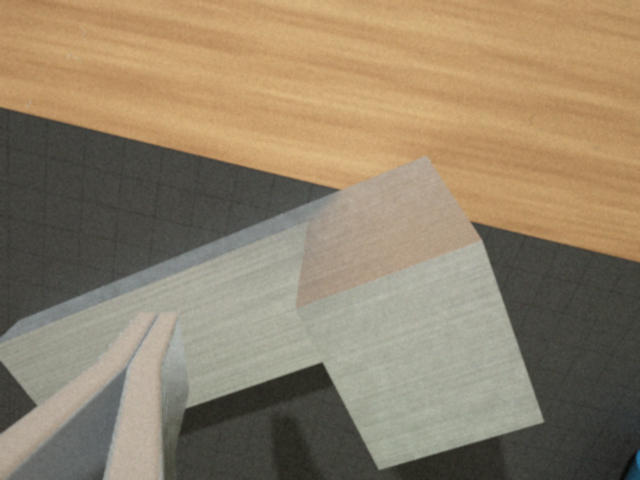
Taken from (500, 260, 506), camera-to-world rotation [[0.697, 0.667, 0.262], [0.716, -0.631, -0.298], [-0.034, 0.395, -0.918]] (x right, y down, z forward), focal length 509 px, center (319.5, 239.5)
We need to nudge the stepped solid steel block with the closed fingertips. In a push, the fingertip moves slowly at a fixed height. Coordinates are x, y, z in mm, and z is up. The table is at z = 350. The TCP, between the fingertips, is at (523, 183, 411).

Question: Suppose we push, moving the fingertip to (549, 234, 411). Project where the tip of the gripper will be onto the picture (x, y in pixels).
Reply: (408, 295)

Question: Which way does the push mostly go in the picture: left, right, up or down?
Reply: right

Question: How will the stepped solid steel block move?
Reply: It slides, and turns clockwise by about 20° (seen from above).
